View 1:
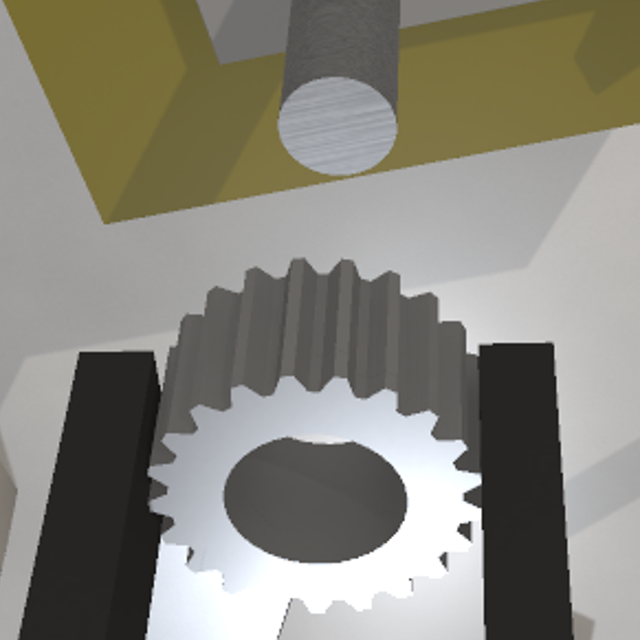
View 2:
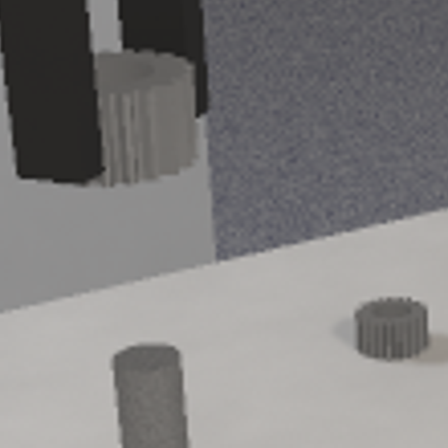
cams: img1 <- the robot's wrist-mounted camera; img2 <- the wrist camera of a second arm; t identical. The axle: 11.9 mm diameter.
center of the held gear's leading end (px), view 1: (324, 381)
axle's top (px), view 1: (337, 127)
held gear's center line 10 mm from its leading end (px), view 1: (318, 461)
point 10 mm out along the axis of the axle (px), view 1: (333, 187)
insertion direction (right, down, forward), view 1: [0.00, -0.69, 0.73]
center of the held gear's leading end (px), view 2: (115, 160)
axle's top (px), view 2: (146, 357)
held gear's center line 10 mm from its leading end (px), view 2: (111, 101)
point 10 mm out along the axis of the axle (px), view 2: (141, 303)
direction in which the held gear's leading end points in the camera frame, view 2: [0.06, 0.89, 0.45]
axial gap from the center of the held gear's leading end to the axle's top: 35.4 mm
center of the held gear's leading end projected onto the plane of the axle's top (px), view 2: (135, 356)
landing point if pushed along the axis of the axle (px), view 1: (340, 144)
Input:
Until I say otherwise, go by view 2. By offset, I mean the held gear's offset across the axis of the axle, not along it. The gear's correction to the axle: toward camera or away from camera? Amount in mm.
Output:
Toward camera, 1.0 mm.
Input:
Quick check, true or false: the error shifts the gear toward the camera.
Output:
False
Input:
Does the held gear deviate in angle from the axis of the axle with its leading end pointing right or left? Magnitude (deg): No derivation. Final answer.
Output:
left, 1°
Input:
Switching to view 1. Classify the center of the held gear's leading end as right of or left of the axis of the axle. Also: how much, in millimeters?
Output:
right, 0.4 mm
